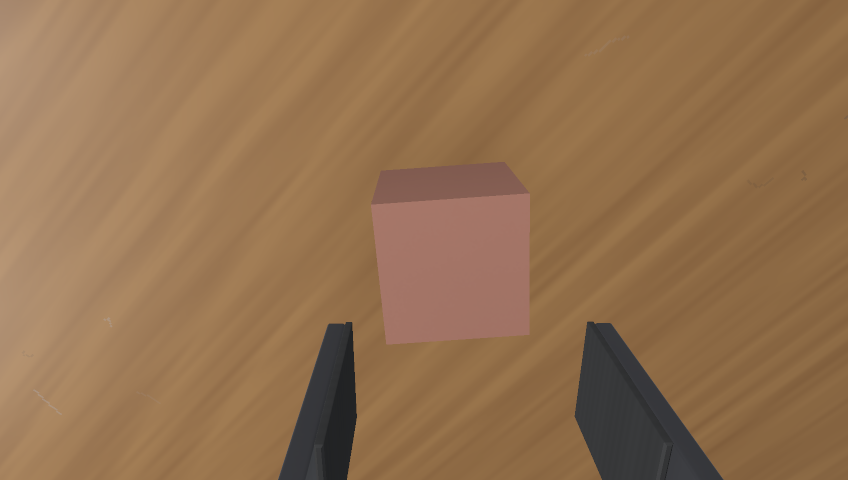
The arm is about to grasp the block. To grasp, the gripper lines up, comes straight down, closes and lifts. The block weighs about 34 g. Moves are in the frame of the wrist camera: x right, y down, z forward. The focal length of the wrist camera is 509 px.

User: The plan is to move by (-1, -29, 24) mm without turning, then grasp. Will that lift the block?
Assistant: Yes

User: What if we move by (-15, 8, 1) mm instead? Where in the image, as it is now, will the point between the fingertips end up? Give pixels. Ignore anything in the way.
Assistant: (388, 412)

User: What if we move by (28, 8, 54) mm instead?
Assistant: (547, 351)

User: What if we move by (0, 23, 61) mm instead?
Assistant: (450, 395)

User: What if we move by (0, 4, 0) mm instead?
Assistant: (467, 394)

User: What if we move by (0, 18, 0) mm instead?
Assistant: (467, 463)

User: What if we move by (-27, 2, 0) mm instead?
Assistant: (326, 382)
